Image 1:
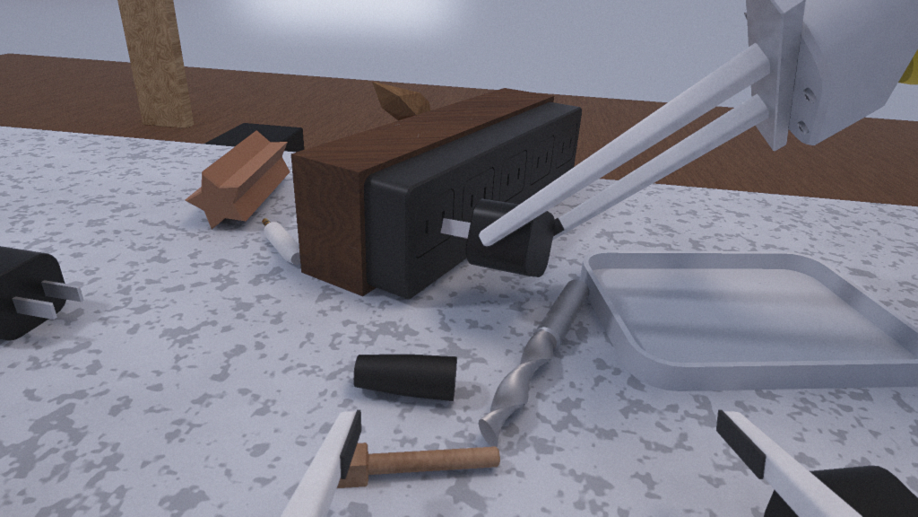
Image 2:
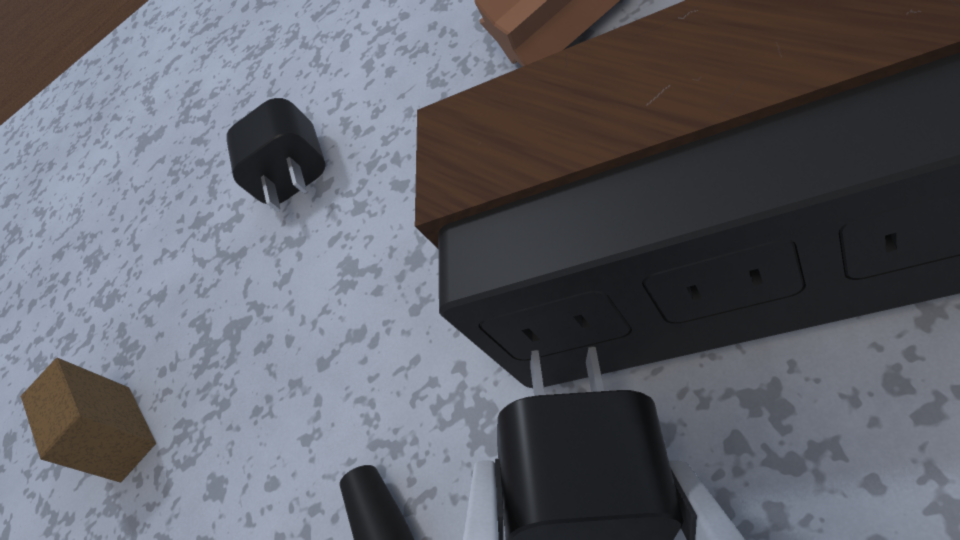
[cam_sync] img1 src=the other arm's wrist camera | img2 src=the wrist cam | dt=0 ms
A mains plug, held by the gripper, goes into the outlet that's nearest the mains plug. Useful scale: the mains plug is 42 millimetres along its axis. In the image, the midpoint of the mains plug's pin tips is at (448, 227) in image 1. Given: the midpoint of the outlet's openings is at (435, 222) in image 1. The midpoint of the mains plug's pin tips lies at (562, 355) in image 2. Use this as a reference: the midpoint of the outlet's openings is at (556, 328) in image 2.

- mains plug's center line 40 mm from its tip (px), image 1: (536, 243)
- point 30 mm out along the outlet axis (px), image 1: (496, 241)
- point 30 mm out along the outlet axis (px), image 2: (569, 457)
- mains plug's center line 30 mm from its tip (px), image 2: (583, 484)
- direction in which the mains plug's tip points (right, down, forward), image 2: [-0.07, -0.78, 0.62]
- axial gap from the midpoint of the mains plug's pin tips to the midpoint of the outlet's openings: 6.6 mm
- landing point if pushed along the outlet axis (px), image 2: (559, 329)
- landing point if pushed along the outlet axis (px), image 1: (435, 223)
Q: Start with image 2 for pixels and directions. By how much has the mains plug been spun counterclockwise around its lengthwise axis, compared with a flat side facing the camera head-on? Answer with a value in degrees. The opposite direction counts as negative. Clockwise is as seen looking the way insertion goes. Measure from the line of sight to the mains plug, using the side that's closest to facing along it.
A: -10
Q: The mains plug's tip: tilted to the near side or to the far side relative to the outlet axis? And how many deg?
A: far side, 5 degrees
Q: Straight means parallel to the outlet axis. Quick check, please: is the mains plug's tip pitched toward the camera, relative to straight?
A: No
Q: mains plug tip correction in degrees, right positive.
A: 3
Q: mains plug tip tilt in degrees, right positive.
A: -3
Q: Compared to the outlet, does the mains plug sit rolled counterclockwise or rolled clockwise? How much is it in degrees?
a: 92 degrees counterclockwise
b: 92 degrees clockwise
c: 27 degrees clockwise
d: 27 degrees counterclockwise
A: c
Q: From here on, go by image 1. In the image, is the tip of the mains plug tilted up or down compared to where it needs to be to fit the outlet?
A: down
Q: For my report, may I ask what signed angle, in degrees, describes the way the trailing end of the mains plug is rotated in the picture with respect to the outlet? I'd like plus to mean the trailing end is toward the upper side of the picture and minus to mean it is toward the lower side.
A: +6°
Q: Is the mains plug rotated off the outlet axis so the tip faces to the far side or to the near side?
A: near side
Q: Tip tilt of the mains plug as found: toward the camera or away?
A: As found, the tip is tilted 2° toward the camera.
